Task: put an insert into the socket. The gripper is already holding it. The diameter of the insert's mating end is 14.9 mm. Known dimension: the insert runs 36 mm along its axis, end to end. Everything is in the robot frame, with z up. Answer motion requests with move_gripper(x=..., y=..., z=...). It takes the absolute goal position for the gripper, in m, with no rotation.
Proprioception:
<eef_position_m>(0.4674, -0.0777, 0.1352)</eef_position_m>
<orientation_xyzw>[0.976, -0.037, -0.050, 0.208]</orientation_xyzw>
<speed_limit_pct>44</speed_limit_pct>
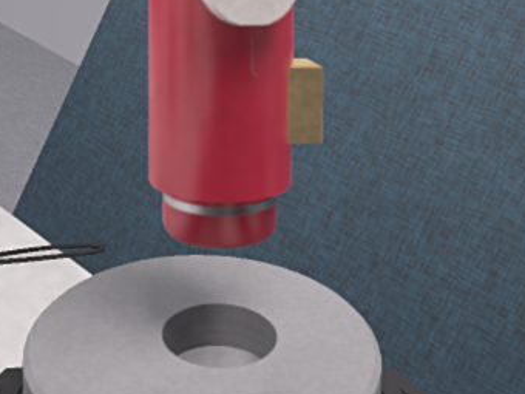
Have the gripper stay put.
move_gripper(x=0.4674, y=-0.0777, z=0.1352)
